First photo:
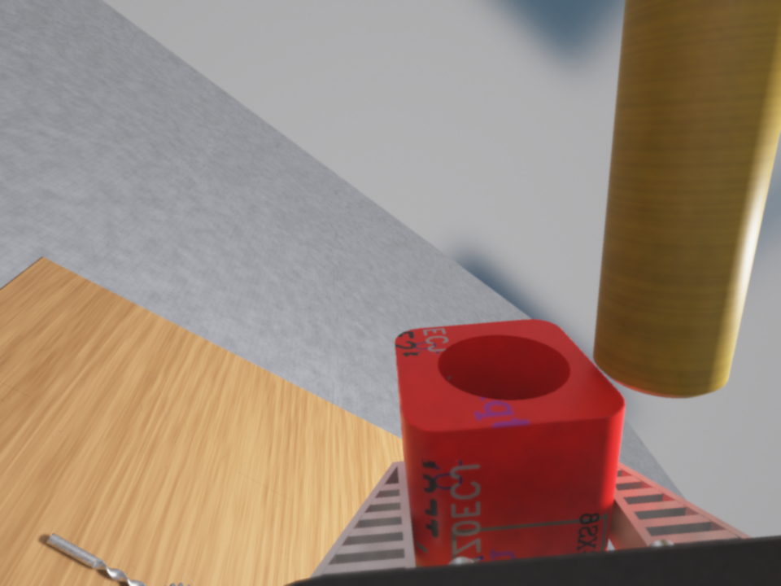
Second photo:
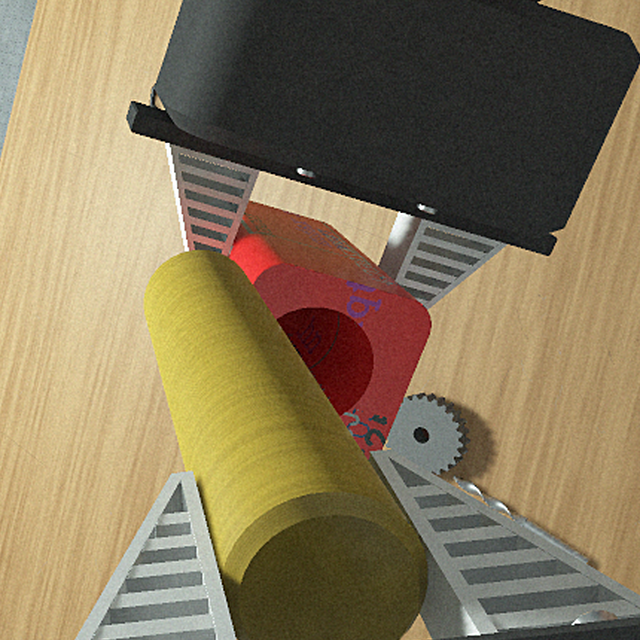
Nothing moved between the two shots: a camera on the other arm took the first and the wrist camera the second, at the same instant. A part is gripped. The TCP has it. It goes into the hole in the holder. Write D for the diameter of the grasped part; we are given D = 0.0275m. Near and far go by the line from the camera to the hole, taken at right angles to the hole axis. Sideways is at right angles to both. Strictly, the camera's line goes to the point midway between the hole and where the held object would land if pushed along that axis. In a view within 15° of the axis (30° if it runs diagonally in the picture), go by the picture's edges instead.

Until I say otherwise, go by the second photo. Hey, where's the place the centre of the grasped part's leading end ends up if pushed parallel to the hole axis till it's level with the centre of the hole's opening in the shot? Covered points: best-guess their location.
(197, 299)

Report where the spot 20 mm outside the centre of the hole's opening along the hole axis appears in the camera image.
(335, 404)

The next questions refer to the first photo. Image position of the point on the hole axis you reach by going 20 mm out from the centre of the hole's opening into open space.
(502, 290)

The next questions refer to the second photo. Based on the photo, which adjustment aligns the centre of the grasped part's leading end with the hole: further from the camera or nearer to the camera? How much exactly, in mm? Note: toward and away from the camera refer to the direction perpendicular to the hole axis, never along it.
further, 31 mm

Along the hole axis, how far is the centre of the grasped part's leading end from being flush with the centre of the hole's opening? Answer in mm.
0 mm

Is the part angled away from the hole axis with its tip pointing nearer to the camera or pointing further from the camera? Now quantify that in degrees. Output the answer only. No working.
0.0°

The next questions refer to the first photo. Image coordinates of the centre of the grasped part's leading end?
(655, 370)

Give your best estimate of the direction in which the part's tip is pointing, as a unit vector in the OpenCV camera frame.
[0.07, 0.94, 0.34]

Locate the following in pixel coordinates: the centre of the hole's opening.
(501, 363)

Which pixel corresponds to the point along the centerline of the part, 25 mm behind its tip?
(669, 269)

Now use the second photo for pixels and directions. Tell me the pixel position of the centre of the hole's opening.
(310, 366)

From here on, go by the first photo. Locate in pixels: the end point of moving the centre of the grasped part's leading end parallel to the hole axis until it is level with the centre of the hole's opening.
(655, 370)

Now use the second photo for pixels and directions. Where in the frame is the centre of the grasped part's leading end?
(197, 299)

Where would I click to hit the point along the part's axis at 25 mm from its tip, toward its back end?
(215, 340)
